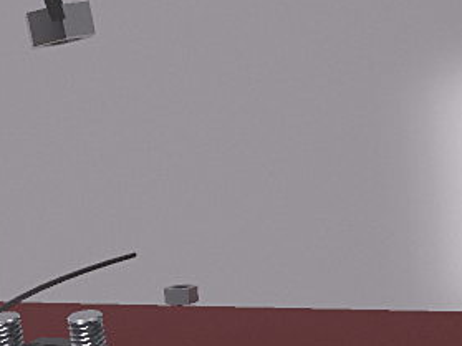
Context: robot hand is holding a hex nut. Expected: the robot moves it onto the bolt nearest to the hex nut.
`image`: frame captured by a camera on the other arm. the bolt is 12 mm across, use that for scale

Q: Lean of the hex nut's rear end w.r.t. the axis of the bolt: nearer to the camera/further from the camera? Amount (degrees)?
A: 6° further
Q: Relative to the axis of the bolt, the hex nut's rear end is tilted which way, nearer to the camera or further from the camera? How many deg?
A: 6° further
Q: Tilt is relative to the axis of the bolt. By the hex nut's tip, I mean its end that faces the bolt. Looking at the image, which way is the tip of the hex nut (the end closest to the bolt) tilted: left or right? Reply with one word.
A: right
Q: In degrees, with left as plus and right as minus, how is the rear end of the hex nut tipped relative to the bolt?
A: +4°
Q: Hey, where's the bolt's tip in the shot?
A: (84, 315)
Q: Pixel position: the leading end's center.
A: (63, 42)
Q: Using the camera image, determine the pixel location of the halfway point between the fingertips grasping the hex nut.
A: (61, 23)
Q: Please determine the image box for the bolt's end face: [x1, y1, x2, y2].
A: [67, 309, 101, 321]
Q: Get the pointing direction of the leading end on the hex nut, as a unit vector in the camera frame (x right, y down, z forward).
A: [0.20, 0.98, 0.09]
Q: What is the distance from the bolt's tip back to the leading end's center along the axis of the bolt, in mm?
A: 88.9
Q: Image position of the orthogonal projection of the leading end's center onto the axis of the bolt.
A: (45, 44)
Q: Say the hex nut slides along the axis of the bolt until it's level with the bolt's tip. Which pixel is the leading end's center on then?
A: (101, 316)
